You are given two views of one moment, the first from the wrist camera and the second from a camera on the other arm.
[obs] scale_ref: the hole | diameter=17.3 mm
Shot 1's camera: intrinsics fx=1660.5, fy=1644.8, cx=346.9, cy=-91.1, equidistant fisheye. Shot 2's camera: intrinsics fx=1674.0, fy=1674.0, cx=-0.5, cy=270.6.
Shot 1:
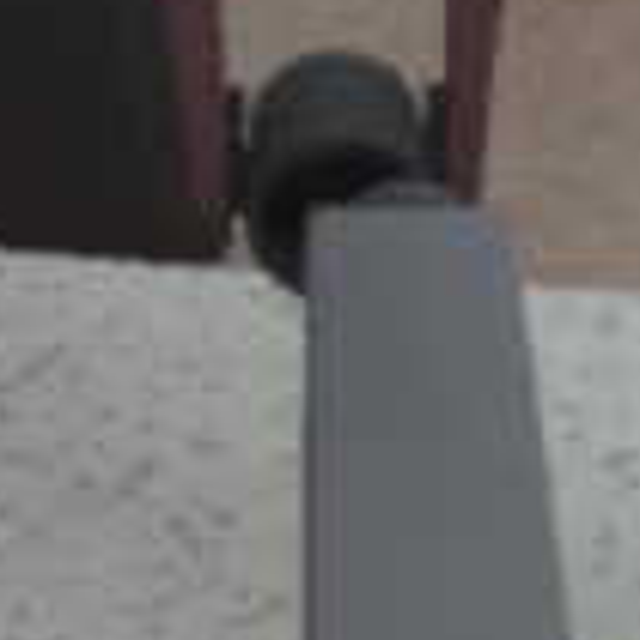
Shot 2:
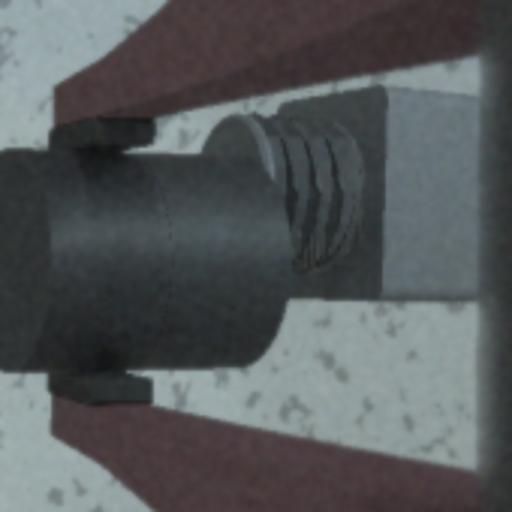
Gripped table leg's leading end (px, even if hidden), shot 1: (404, 242)
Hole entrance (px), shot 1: (340, 224)
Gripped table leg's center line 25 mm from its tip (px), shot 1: (412, 369)
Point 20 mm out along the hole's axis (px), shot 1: (345, 325)
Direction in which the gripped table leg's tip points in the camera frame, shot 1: [0.00, -0.31, 0.95]
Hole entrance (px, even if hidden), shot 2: (234, 262)
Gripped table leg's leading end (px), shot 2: (227, 191)
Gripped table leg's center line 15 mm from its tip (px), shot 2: (357, 198)
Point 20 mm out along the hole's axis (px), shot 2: (407, 263)
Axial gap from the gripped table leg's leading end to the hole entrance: 0.3 mm
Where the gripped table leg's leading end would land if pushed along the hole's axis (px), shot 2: (224, 191)
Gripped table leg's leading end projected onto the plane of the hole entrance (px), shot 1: (404, 240)
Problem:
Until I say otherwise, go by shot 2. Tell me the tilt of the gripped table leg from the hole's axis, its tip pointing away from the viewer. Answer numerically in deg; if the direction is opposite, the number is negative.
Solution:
1
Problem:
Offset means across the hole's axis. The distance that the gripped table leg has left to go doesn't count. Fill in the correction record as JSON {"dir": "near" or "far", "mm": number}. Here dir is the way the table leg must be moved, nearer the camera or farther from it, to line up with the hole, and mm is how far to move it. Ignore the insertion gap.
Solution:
{"dir": "near", "mm": 2.4}
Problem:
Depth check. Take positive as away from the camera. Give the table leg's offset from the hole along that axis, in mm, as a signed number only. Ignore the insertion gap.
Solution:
+2.4
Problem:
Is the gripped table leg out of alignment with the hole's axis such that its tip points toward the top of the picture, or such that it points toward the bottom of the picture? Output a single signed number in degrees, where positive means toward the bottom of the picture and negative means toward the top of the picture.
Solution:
-2
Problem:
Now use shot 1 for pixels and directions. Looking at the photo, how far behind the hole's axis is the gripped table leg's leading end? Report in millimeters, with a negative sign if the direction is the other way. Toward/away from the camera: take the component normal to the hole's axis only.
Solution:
2.8
